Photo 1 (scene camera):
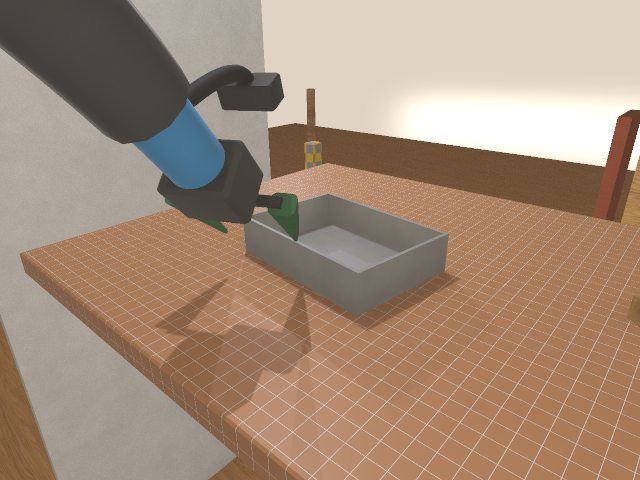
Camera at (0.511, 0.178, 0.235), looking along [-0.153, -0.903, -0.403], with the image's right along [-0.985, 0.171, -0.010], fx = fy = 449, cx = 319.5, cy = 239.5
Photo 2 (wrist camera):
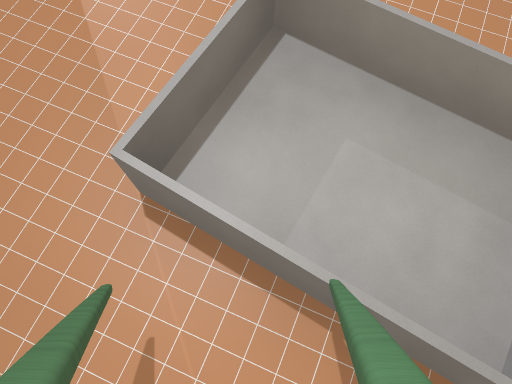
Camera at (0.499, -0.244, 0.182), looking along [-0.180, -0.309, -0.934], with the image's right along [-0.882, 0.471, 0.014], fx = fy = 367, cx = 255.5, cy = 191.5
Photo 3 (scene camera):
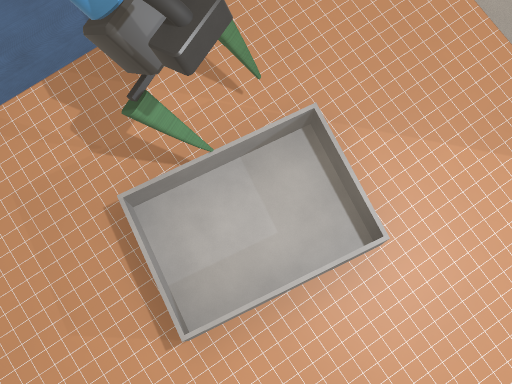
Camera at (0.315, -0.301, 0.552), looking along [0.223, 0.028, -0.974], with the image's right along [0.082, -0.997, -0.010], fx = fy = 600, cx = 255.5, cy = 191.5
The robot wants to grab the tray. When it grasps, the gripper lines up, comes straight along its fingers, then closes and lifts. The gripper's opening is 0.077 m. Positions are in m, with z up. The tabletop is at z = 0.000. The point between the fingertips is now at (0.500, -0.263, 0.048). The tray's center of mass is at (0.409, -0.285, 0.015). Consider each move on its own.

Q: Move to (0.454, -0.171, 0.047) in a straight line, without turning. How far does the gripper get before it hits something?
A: All the way

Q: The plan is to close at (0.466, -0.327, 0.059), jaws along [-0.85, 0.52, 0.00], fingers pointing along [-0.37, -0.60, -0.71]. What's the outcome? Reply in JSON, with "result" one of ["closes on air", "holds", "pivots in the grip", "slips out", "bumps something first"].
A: {"result": "closes on air"}

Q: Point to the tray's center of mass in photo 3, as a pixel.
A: (252, 223)

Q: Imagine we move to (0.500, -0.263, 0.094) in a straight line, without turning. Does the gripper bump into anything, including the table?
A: No.

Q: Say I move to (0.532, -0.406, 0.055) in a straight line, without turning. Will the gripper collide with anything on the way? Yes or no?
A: No
